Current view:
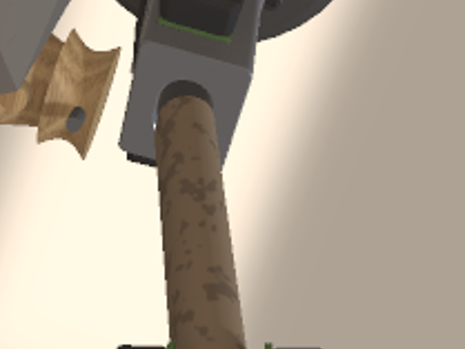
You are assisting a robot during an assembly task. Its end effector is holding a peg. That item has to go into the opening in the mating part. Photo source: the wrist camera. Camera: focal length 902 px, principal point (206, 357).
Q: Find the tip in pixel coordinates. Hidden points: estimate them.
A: (183, 126)

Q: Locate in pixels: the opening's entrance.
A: (182, 113)

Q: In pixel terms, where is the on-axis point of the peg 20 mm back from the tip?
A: (192, 209)

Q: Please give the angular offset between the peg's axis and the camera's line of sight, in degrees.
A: 38

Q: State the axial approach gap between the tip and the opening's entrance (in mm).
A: 10.0

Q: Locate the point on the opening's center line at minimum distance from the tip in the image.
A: (175, 147)

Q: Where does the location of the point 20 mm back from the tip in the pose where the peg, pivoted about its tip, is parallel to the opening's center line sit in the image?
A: (168, 203)

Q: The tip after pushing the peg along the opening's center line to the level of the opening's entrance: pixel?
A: (190, 92)

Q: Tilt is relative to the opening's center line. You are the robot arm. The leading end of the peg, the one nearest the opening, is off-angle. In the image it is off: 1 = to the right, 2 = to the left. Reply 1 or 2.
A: 2

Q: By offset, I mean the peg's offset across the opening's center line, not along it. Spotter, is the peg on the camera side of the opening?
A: Yes

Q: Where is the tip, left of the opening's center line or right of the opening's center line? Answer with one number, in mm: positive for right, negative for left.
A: 0.6

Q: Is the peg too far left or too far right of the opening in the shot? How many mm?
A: Right, 0.6 mm
